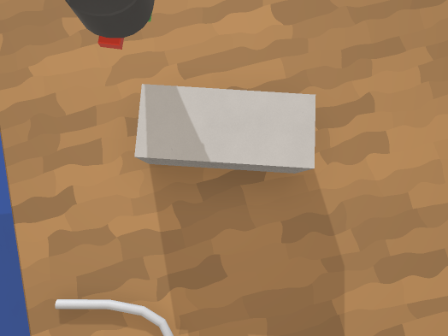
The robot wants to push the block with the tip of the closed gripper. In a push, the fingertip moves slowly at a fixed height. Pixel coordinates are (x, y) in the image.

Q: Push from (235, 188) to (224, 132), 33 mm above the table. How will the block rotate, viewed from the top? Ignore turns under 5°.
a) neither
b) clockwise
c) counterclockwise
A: a
